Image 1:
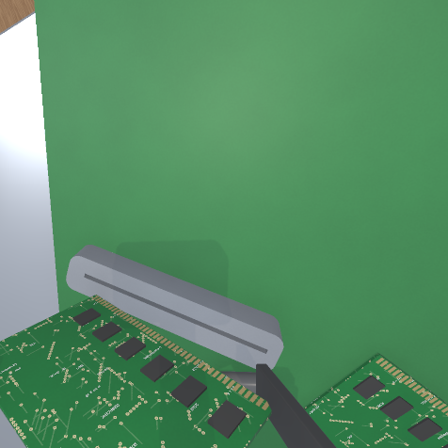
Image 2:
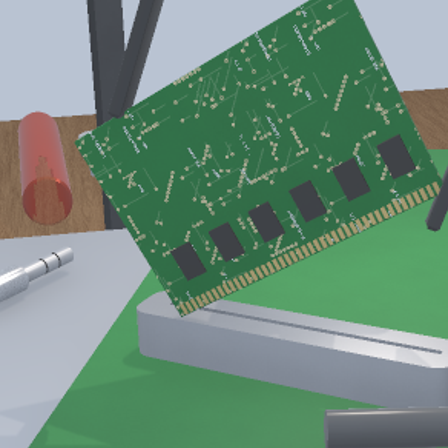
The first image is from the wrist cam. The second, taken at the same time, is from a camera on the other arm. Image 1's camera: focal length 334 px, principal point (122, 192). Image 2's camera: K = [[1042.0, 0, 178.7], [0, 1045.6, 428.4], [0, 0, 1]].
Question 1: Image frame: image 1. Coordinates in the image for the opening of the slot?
(169, 311)
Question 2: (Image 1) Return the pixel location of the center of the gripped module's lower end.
(165, 338)
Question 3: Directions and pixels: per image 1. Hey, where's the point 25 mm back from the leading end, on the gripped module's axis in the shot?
(120, 370)
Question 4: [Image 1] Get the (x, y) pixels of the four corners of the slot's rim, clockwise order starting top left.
(87, 274), (264, 348), (262, 352), (86, 278)
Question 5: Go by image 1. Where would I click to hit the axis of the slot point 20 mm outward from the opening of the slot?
(161, 337)
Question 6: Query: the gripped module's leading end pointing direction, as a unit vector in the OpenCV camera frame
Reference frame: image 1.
[0.73, -0.18, 0.66]
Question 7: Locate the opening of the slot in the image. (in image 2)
(298, 326)
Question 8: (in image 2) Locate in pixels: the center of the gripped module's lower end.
(305, 257)
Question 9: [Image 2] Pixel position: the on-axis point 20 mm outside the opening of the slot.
(298, 265)
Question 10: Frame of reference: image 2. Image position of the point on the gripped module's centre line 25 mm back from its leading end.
(265, 185)
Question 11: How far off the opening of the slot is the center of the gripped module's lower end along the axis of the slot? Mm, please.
22.0 mm
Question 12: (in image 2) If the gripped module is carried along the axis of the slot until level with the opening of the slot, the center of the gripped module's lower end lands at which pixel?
(304, 325)
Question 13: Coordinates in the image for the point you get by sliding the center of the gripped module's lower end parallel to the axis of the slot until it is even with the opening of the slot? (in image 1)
(173, 309)
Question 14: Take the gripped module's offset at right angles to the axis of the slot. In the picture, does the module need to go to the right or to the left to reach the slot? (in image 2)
It needs to go to the left.
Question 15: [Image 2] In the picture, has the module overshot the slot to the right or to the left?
It has overshot to the right.
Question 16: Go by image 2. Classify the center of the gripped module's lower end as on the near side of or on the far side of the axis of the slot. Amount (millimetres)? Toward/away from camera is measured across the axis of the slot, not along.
far side, 1.0 mm
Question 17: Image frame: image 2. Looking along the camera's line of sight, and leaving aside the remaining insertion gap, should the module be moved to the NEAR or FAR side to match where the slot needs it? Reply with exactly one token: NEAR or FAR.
NEAR
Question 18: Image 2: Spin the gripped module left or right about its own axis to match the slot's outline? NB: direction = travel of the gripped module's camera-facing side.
left
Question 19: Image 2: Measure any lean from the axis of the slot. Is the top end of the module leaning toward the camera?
No
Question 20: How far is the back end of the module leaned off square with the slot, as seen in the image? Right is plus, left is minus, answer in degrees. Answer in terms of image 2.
-29°
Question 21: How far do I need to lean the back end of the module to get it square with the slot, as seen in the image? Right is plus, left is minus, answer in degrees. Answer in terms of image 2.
29°
